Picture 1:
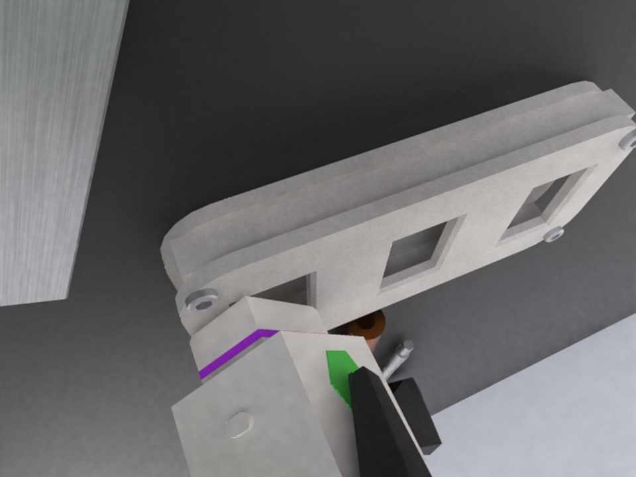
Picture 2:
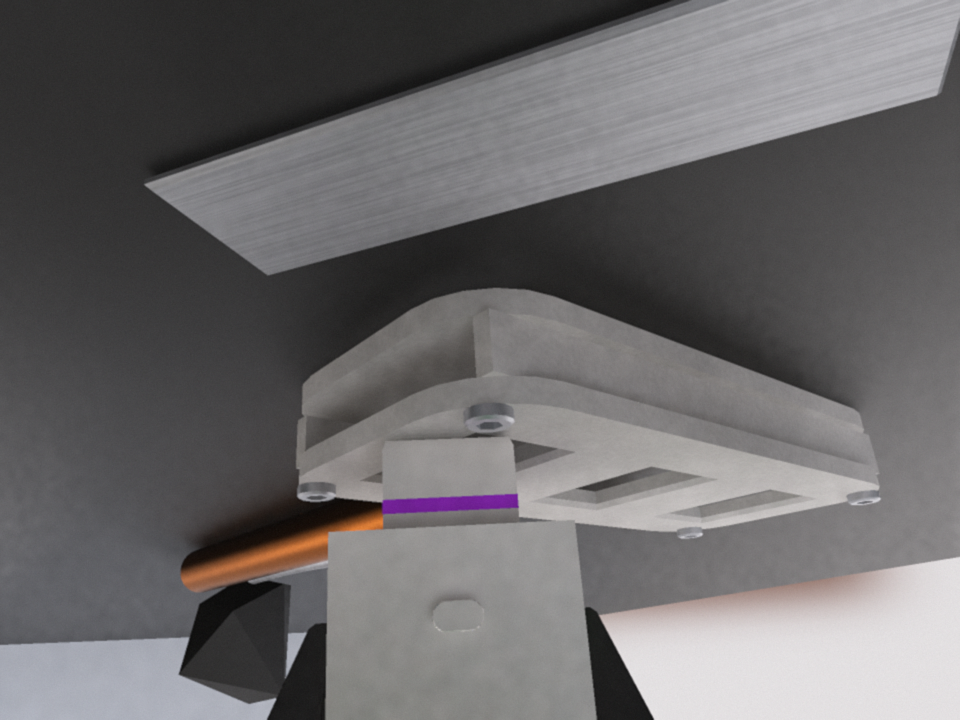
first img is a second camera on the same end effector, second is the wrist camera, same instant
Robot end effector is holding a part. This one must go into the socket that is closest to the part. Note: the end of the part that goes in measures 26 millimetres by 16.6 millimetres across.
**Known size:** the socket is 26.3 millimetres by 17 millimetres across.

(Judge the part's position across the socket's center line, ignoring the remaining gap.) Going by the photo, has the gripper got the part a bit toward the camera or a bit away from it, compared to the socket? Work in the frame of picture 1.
A bit toward the camera, 2 mm.

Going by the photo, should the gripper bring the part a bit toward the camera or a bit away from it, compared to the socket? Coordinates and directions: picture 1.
A bit away from the camera, 2 mm.

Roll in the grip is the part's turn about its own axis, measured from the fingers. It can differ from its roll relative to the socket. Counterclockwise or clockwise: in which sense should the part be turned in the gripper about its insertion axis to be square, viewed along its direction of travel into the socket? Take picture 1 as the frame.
Counterclockwise

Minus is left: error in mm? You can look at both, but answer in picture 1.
-5 mm

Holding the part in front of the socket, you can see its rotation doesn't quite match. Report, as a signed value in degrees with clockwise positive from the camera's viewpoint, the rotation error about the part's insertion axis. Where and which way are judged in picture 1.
-35 degrees

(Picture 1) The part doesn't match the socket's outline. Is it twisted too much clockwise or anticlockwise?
anticlockwise
